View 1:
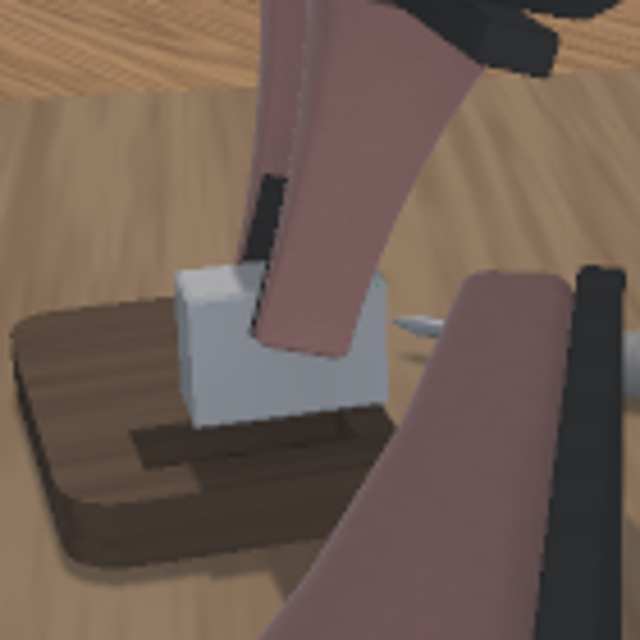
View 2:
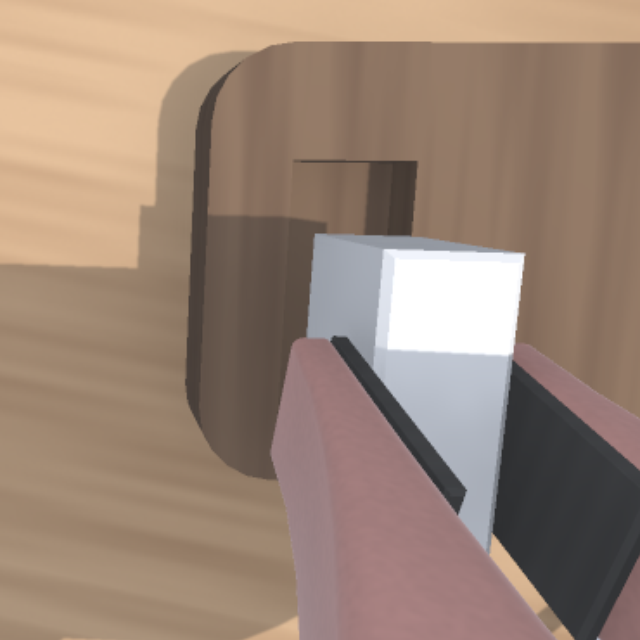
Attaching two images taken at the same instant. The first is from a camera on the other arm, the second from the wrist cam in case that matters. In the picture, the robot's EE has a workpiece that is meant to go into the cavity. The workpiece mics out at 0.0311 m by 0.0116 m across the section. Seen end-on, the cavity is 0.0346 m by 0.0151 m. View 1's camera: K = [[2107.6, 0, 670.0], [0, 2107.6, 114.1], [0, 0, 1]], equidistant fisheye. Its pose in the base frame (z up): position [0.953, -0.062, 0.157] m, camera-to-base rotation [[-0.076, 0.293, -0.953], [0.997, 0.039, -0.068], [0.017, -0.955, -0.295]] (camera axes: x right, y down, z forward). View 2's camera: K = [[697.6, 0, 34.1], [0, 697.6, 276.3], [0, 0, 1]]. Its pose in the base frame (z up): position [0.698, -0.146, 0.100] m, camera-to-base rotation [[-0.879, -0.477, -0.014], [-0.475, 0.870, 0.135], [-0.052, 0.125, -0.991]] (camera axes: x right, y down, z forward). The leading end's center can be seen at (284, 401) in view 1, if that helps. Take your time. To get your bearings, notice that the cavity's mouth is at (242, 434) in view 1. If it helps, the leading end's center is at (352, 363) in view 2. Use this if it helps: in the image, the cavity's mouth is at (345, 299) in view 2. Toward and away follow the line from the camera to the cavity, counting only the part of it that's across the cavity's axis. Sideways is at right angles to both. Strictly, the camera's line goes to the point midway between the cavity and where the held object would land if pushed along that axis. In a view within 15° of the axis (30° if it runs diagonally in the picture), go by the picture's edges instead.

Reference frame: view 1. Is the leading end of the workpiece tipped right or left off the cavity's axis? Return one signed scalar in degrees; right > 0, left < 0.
-0.7

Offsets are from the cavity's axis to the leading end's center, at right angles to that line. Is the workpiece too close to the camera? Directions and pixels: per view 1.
No.

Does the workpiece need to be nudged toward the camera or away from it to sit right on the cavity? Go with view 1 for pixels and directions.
Toward it

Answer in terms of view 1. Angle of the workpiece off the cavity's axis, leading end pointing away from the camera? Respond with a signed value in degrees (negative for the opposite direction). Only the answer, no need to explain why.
+3.0

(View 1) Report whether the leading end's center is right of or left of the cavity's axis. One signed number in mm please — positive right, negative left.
+7

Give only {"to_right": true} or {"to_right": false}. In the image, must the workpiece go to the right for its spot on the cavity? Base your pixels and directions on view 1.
{"to_right": false}
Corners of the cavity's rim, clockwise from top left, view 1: (128, 429), (334, 401), (358, 439), (144, 470)
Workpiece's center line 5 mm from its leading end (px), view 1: (283, 373)
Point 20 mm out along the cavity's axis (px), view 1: (234, 319)
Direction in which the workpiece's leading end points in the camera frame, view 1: [-0.04, 0.94, 0.34]
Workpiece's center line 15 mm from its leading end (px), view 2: (404, 401)
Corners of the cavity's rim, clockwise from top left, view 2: (292, 159), (417, 161), (395, 432), (277, 429)
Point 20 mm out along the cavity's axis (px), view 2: (424, 331)
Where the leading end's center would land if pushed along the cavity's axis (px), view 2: (337, 354)
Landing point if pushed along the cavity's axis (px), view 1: (286, 429)
